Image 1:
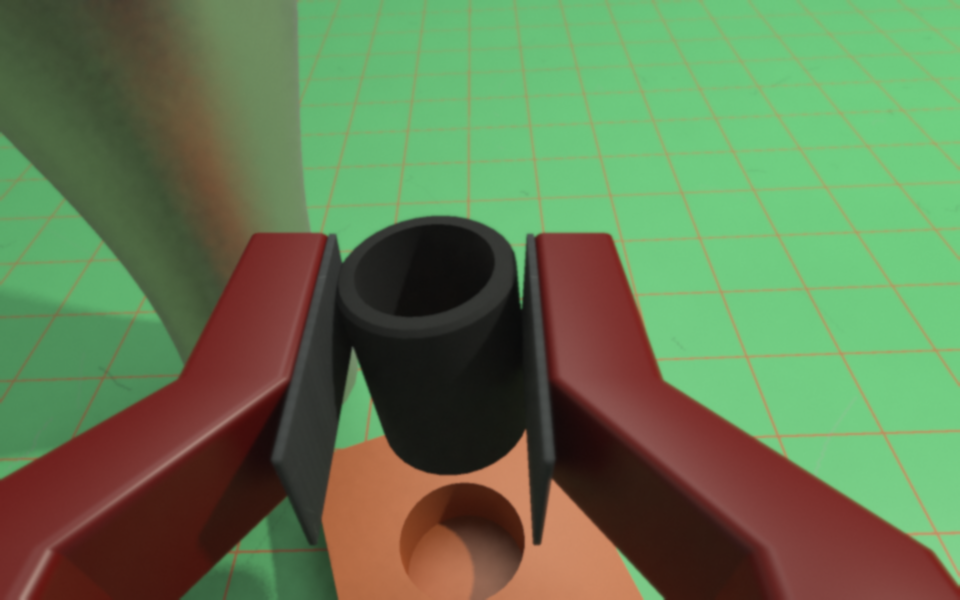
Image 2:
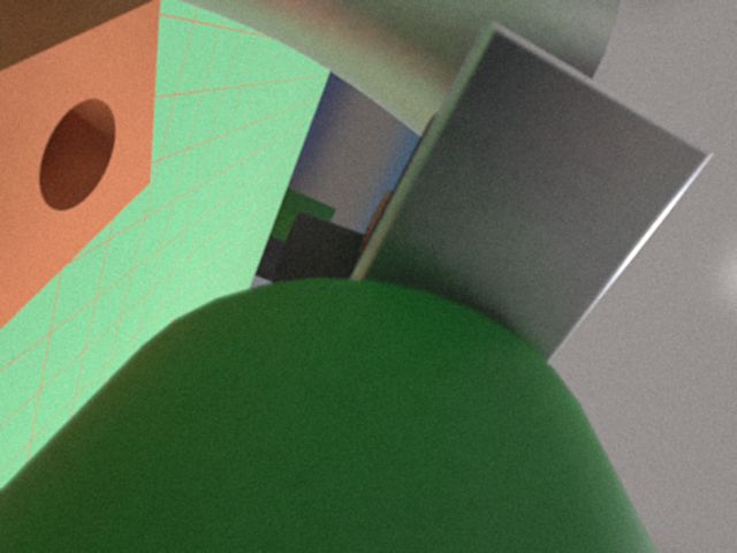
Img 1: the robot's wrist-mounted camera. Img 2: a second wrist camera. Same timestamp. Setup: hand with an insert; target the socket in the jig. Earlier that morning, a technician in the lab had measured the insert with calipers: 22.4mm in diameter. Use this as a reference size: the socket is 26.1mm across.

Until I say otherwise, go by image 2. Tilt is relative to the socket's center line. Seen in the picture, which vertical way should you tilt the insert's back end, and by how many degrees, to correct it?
Down, 4°
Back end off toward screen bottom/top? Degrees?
Toward screen top, 4°
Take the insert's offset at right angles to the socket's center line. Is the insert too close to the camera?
Yes.
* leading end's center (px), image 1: (456, 410)
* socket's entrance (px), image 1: (462, 539)
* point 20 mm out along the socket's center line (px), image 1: (455, 491)
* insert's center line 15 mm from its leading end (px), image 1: (441, 342)
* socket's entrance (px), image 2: (81, 156)
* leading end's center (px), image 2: (284, 256)
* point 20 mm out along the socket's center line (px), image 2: (169, 194)
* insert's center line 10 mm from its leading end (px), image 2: (325, 270)
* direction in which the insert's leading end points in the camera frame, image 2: [-0.94, -0.32, -0.14]
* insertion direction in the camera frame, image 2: [-0.91, -0.39, -0.14]
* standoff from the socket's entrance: 48.9 mm
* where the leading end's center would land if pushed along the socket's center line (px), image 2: (72, 167)
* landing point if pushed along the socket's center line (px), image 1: (472, 550)
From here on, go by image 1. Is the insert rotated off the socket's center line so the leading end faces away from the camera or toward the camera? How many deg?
2° toward
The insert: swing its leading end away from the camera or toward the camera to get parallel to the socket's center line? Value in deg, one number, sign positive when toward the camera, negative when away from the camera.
-2
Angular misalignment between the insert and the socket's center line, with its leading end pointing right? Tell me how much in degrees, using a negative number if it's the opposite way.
4
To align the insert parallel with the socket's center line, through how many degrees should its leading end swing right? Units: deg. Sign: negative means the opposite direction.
-4
